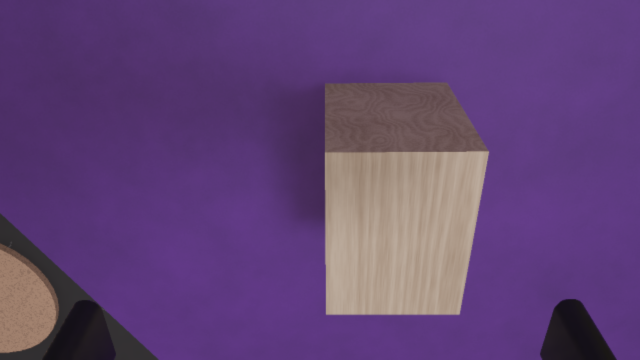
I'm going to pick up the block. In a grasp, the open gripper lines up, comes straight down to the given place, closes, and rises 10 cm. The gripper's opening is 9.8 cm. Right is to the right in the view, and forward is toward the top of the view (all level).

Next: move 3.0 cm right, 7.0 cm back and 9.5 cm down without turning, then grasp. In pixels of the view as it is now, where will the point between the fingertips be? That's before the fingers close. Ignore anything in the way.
(389, 277)

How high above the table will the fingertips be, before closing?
5.3 cm

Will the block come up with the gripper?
Yes.
